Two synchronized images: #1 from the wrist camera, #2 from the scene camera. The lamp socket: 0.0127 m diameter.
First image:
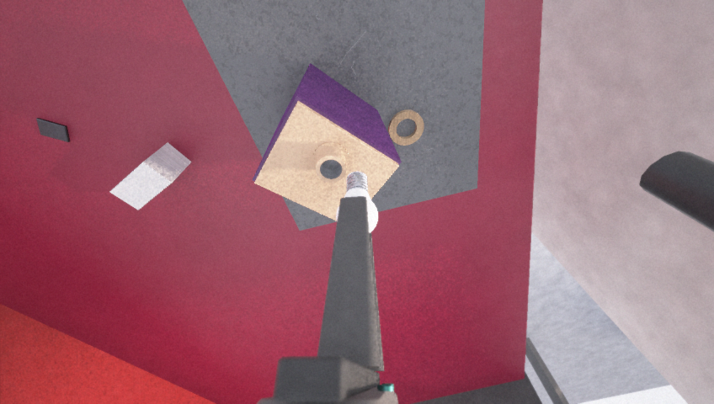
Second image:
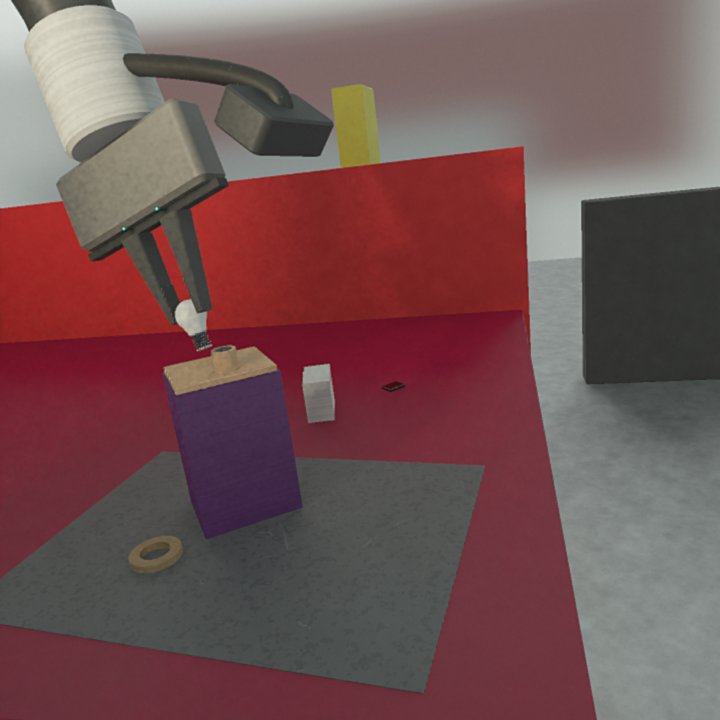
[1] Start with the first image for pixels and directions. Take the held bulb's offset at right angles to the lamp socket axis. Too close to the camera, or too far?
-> Too far.

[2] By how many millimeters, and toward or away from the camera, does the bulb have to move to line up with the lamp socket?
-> 4 mm toward the camera.

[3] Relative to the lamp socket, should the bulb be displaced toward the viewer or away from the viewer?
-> Toward the viewer

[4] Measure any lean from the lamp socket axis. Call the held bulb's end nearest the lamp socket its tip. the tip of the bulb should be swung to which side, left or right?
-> left

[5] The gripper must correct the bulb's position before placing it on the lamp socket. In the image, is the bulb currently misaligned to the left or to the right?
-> To the right

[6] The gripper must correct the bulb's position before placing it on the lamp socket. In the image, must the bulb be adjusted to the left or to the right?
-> To the left

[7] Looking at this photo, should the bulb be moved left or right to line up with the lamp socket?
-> It should be moved left.

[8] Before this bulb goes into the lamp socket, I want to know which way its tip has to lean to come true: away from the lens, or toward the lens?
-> Away from the lens

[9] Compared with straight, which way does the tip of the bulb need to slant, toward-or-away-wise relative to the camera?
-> Away from the camera

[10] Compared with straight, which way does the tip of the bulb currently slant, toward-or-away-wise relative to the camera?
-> Toward the camera
